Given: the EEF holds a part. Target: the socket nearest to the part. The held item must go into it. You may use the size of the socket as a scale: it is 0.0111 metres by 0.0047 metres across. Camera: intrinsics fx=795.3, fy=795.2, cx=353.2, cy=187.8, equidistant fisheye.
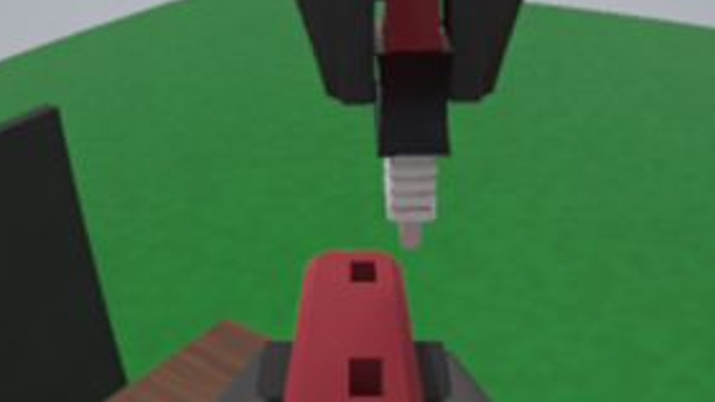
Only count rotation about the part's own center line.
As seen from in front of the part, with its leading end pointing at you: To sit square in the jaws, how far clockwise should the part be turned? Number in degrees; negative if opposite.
0.4
